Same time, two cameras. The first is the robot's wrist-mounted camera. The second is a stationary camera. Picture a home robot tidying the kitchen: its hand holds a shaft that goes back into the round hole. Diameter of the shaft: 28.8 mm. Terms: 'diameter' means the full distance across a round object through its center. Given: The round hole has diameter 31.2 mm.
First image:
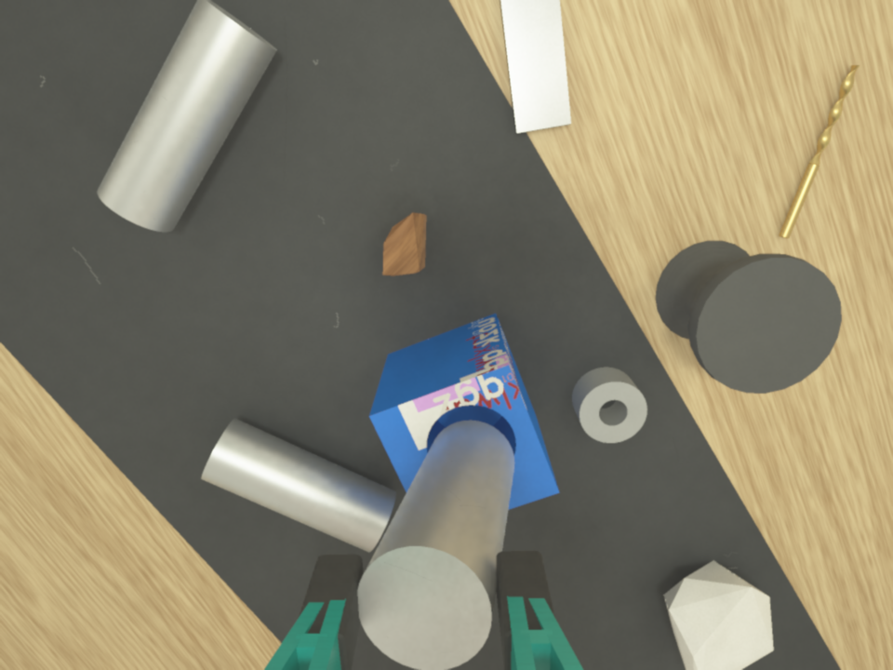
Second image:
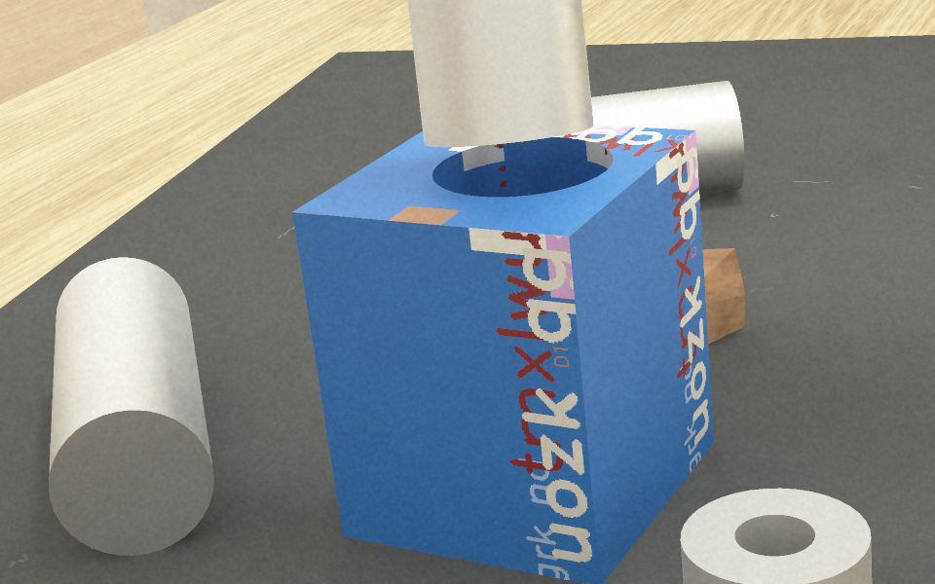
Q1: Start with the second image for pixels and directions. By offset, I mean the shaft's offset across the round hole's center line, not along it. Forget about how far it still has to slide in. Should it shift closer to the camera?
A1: No
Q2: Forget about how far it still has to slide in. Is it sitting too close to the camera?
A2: Yes
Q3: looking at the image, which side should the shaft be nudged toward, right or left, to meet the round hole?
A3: right
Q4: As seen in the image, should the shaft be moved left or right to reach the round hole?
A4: Right
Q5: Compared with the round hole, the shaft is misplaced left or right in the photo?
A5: Left
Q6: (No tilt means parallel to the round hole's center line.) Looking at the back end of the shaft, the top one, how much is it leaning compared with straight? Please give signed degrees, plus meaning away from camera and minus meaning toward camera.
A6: +12°
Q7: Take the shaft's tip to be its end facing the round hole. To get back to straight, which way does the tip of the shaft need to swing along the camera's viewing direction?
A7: Away from the camera
